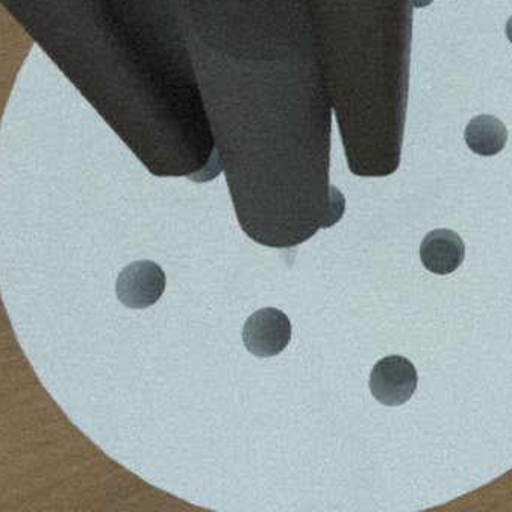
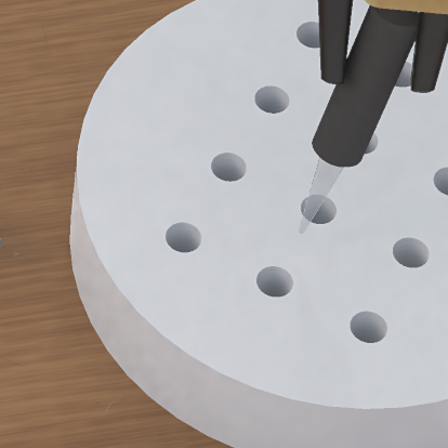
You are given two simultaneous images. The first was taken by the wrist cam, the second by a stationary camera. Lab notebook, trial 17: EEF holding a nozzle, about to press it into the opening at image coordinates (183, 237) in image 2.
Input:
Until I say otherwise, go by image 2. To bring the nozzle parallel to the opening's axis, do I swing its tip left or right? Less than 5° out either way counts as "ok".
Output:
Right
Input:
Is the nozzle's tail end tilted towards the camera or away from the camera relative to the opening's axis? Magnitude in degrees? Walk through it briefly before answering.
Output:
If it were straight, the nozzle would be seen about 35° from end-on
It's seen about 52° from end-on
Its tail end leans 52 - 35 = 17° away from the camera, so its tip points towards the camera
Answer: 17° away
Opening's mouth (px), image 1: [140, 284]
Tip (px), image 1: [289, 265]
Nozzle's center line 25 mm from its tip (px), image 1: [284, 221]
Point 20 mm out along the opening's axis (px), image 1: [90, 284]
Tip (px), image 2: [301, 231]
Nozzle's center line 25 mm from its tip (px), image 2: [328, 168]
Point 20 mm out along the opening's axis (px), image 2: [190, 199]
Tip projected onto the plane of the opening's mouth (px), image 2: [297, 244]
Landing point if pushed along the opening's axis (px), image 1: [296, 266]
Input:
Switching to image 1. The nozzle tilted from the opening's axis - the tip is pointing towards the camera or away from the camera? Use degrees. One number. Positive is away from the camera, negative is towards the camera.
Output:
+9
